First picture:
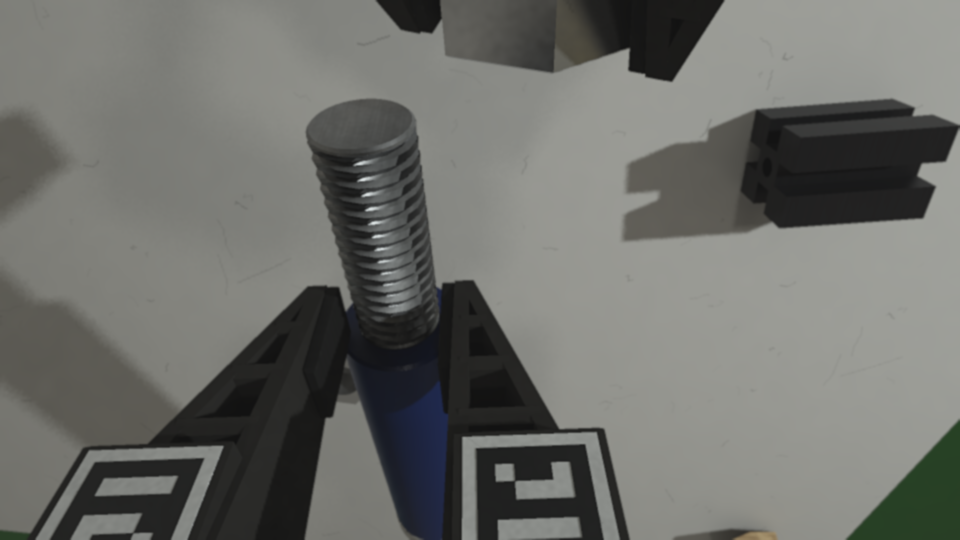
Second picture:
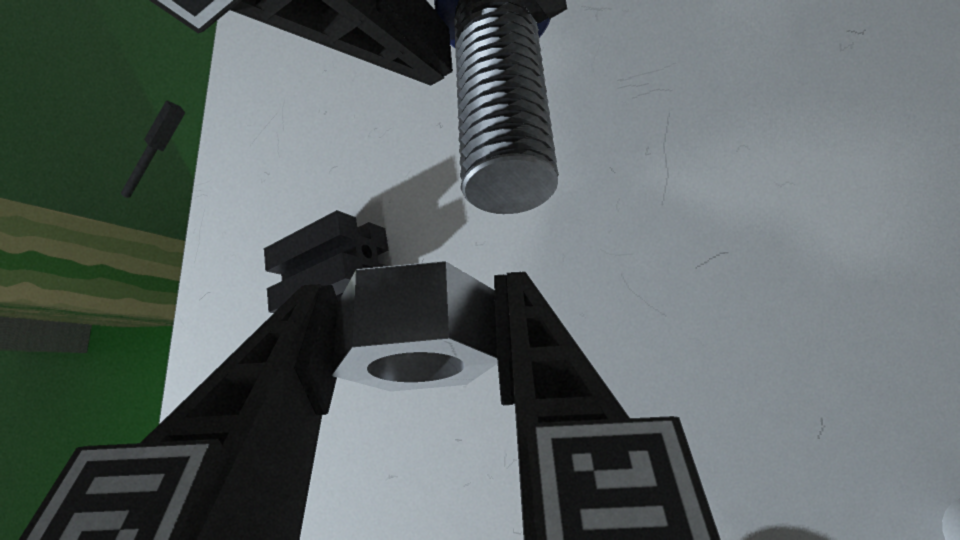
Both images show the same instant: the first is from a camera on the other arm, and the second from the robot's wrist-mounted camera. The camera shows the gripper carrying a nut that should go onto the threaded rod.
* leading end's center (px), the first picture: x=537, y=30
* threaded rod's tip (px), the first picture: x=360, y=122
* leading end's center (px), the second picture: x=415, y=296
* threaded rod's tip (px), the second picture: x=510, y=189
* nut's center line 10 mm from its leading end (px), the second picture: x=416, y=348
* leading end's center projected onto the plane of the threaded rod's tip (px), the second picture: x=415, y=254
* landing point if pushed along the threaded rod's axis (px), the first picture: x=534, y=92
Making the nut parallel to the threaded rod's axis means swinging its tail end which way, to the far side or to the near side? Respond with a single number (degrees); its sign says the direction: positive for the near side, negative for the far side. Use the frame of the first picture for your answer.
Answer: +0.3
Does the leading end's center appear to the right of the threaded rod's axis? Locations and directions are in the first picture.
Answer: yes
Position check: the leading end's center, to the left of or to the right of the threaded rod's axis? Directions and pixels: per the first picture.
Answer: right
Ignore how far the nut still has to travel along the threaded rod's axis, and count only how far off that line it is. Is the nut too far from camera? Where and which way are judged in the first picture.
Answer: Yes
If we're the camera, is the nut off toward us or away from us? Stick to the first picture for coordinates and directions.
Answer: away from us
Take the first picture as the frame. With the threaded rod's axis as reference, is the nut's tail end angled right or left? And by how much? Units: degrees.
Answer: left, 1.0 degrees
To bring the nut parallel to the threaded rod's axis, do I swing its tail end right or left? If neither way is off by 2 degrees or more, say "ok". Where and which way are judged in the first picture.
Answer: ok
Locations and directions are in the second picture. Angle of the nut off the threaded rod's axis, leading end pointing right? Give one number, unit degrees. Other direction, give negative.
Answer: -0.9
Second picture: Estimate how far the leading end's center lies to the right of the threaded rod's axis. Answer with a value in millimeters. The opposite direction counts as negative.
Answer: -16.9
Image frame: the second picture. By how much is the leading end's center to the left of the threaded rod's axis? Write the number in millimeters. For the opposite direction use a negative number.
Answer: +16.9
